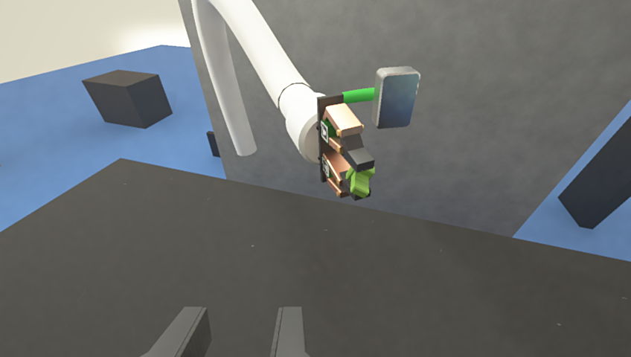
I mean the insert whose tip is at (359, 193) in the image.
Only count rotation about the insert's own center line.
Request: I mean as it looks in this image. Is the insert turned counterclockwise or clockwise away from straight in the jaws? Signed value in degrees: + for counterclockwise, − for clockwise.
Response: -27
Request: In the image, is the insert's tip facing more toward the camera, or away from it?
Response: toward
